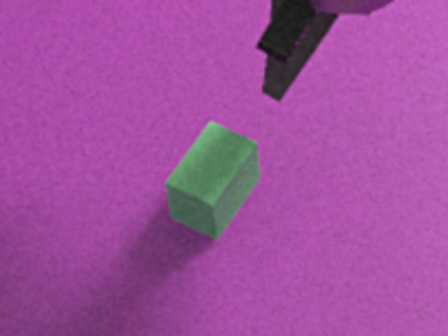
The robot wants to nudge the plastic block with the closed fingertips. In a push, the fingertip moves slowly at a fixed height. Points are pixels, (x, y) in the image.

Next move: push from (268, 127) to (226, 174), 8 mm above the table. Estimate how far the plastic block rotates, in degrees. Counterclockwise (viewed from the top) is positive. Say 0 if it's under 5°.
0
